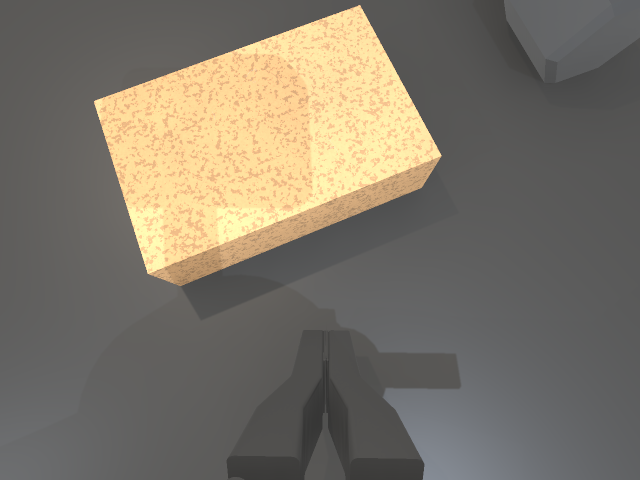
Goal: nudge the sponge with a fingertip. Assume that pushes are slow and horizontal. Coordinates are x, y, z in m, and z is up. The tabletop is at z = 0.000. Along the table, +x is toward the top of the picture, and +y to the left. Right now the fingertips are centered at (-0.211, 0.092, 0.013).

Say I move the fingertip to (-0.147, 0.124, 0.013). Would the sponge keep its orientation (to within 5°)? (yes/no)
no

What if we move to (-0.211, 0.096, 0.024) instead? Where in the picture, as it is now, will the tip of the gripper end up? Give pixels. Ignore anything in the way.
(311, 358)
